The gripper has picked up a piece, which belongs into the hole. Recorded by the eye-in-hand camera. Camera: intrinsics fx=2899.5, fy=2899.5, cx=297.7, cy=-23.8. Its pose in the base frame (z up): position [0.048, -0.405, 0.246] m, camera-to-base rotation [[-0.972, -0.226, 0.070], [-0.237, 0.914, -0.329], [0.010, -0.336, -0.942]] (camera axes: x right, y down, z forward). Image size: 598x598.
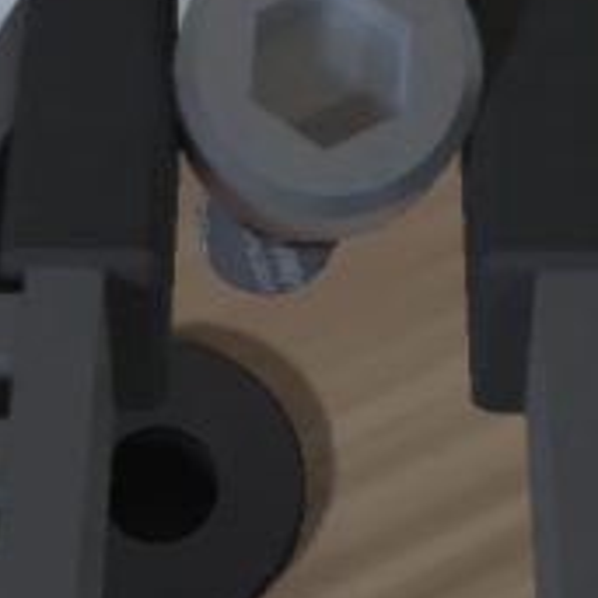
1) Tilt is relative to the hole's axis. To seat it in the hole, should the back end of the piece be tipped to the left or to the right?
left
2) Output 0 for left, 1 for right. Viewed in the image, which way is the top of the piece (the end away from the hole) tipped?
1
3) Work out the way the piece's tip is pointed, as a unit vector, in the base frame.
[0.08, -0.10, -0.99]
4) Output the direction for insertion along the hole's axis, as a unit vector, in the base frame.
[0.00, 0.00, -1.00]
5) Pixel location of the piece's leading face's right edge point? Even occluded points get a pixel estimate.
(333, 228)
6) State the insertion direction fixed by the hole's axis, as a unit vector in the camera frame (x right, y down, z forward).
[-0.01, 0.34, 0.94]
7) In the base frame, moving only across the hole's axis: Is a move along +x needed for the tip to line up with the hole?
Yes
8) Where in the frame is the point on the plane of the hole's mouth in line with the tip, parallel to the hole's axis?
(265, 414)
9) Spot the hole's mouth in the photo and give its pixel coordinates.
(159, 484)
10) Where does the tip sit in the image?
(265, 227)
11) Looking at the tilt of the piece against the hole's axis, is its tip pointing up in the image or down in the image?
Up
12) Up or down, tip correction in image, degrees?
Down 7°
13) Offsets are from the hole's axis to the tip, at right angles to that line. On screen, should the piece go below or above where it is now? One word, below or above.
below
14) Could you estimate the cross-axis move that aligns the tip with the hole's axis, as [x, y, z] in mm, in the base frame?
[6.3, 6.8, 0.0]
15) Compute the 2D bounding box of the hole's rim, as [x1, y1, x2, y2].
[99, 425, 218, 544]
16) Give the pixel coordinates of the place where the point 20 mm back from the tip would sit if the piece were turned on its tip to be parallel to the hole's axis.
(265, 124)
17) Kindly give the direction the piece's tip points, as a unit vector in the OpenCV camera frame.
[-0.07, 0.22, 0.97]
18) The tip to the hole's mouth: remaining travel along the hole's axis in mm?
Hard to tell from nearly end-on: probably 37 to 60 mm. A side view would help.
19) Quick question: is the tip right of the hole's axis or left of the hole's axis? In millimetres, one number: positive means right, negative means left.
7.7
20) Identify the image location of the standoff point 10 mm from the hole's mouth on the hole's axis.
(154, 459)
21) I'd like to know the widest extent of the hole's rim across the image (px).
120
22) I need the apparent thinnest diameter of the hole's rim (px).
117
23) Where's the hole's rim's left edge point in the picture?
(99, 484)
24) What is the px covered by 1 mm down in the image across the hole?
13.7
